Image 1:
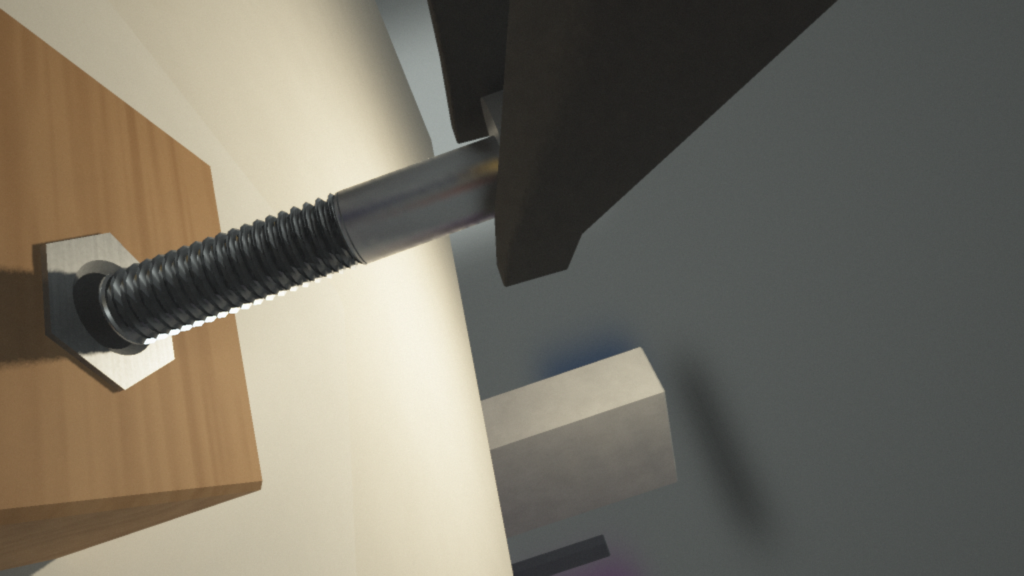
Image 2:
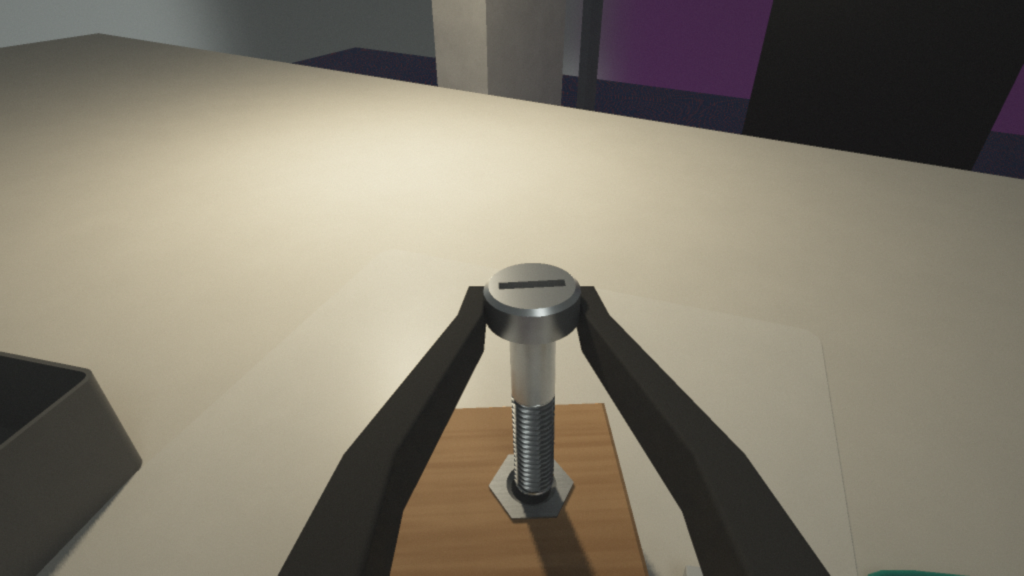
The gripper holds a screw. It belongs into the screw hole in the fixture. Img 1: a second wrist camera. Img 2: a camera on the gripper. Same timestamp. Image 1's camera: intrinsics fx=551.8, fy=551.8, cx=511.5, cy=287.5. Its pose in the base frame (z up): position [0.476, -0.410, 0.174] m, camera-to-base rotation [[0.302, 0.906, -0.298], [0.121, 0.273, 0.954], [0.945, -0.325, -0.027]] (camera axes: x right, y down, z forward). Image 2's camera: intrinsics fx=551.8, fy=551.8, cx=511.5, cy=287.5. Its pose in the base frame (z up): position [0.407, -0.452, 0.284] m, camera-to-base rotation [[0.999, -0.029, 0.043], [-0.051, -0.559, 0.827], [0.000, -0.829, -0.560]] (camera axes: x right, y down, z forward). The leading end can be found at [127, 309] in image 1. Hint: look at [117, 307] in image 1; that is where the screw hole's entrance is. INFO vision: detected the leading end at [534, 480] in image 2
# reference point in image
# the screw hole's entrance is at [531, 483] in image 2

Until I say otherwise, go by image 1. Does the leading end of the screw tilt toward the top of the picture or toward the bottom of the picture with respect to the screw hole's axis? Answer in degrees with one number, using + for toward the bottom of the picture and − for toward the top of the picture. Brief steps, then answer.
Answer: Leading end at [127, 309]
50 mm back along its center line: [363, 224]
If it were straight, that would be at [361, 227]
The difference has a component of 2.4 px toward the top of the picture
At about 5.11 px/mm, that's 2.4 / 5.11 = 0.5 mm
Its back end leans asin(0.5 / 50) = 1° that way, so its leading end points toward the bottom of the picture
Final answer: +1
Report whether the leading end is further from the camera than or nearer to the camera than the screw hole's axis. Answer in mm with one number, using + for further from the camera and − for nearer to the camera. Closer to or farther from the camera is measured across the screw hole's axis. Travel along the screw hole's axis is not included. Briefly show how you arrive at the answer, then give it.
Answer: Image 1: leading end at [127, 309], screw hole at [117, 307]
Image 2: leading end at [534, 480], screw hole at [531, 483]
Let g be the gap along the axis, d the offset away from image 1's camera, and s the offset downward in image 1
s ≈ 1.0 mm
In image 1 it looks 1.5 mm out along the axis: 0.81 g + 0.58 d = 1.5
In image 2 it looks 1.1 mm across the axis (right is positive): -0.57 d + 0.82 s = 1.1
Solving: g = 2.2 mm, d = -0.5 mm
Final answer: -0.5
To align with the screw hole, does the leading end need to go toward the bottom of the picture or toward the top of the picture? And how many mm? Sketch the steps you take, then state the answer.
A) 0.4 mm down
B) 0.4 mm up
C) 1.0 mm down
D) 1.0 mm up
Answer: Leading end at [127, 309], screw hole at [117, 307]
Gap along the axis ≈ 2.2 mm
Pushed straight in, it lands at [117, 312]
Its miss has a component of 5.1 px toward the bottom of the picture
Scale that way ≈ 5.12 px/mm
Offset = 5.1 / 5.12 = 1.0 mm
Final answer: D
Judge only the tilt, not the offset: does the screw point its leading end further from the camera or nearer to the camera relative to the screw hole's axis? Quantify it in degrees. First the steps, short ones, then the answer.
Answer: Leading end at [127, 309]
50 mm back along its center line: [363, 224]
If it were straight, that would be at [361, 227]
The difference has a component of 2.5 px further from the camera
At about 1.21 px/mm, that's 2.5 / 1.21 = 2.1 mm
Its back end leans asin(2.1 / 50) = 2° that way, so its leading end points nearer to the camera
Final answer: 2° nearer
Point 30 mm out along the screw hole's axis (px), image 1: [256, 258]
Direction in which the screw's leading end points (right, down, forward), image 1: [-0.94, 0.34, -0.01]
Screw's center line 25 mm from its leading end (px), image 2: [533, 436]
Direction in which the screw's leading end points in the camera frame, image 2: [0.03, 0.84, 0.53]
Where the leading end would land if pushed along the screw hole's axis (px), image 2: [534, 483]
